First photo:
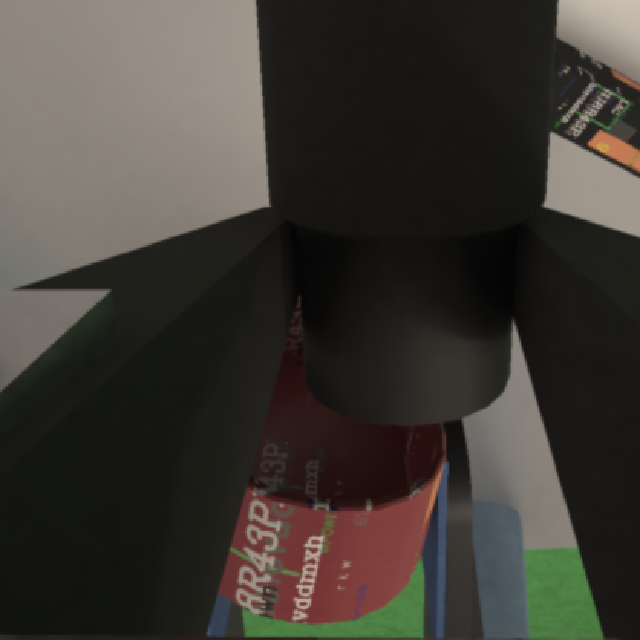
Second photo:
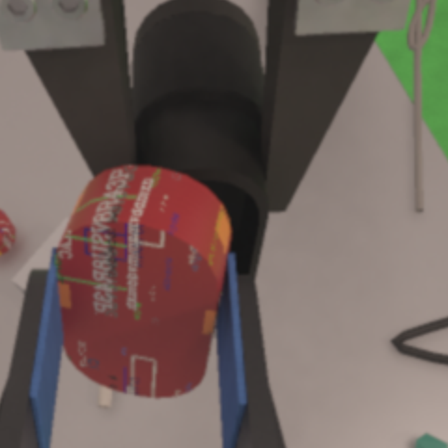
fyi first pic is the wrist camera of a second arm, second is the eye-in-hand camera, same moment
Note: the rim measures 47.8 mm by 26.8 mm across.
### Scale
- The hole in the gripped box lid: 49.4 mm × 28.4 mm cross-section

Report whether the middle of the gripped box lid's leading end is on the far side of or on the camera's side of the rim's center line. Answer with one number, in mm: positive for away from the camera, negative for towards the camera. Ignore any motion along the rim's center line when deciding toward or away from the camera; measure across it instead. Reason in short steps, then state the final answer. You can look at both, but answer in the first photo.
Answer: The first photo: leading end at (331, 366), rim at (398, 319)
The second photo: leading end at (151, 265), rim at (198, 256)
Let g be the gap along the axis, d the offset away from the first photo's camera, and s the offset to the right in the first photo
s ≈ -10.2 mm
In the first photo it looks 6.8 mm out along the axis: 0.88 g - 0.48 d - 0.03 s = 6.8
In the second photo it looks 1.5 mm out along the axis: 0.71 g + 0.7 d + 0.06 s = 1.5
Solving: g = 5.8 mm, d = -2.9 mm
Answer: -2.9

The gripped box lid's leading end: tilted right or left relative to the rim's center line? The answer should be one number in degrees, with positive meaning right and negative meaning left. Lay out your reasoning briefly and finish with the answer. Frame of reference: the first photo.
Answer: Leading end at (331, 366)
10 mm back along its center line: (320, 424)
If it were straight, that would be at (334, 424)
The difference has a component of 13.1 px left
At about 6.6 px/mm, that's 13.1 / 6.6 = 2.0 mm
Its back end leans asin(2.0 / 10) = 12° that way, so its leading end points right
Answer: 12
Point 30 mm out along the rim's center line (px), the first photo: (399, 483)
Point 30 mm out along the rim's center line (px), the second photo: (202, 367)
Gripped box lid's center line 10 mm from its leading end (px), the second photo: (140, 300)
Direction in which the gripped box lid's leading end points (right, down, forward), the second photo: [0.22, -0.75, 0.63]
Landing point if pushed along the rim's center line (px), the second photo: (151, 245)
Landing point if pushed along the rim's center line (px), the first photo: (330, 331)
